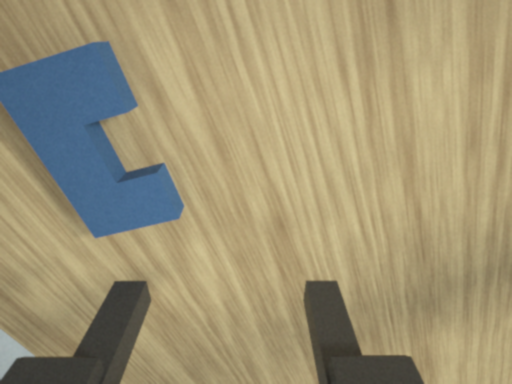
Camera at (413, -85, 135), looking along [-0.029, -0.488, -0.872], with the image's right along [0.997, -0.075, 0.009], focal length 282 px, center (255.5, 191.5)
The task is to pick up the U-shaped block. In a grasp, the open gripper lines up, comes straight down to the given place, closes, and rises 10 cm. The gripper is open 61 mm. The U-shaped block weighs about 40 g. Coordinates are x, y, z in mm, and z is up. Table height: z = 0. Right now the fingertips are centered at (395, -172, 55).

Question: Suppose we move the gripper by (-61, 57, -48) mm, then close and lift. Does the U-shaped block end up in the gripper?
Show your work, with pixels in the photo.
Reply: Open fingertips: (19, 124) and (154, 125)
Their height above the table: 7 mm
Way in: clear.
The fingers overlap it by 6 mm from their tips.
Width at the pads: 39 mm
Once gripped, the pads press on it about 15° from head-on.
Weight: about 40 g
Center of mass: (96, 153), 17 mm horizontally from the middle of where it's gripped
The pads can hold that.
Answer: Yes.
